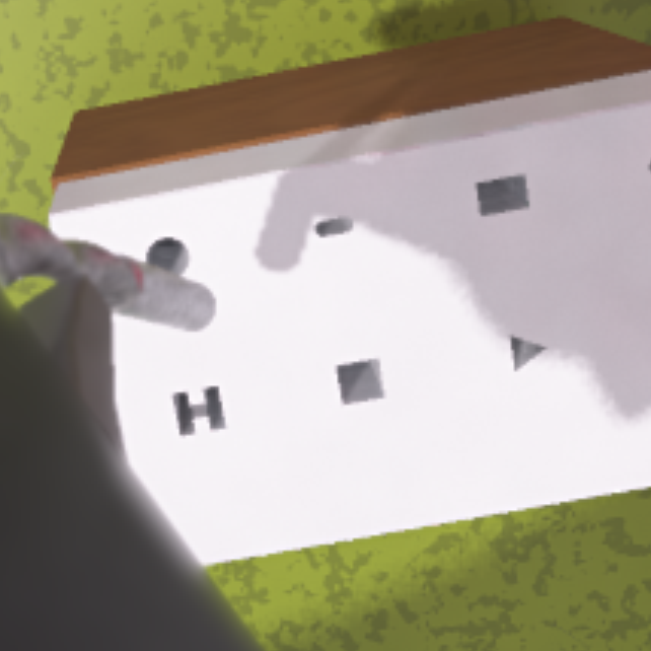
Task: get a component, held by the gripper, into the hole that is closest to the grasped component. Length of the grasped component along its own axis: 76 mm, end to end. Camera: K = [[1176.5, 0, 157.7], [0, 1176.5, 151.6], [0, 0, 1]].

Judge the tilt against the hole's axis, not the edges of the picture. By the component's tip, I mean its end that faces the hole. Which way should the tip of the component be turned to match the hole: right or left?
Left

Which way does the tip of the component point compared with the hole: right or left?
Right

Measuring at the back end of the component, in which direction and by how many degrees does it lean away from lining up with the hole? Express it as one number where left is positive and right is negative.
+17°

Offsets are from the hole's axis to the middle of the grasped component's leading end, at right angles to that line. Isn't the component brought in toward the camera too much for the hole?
Yes

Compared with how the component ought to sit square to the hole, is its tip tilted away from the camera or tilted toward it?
Away from the camera

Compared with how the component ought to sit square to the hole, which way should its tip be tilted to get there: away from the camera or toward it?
Toward it

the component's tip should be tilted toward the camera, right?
yes

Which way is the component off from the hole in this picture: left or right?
right

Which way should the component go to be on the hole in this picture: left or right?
left
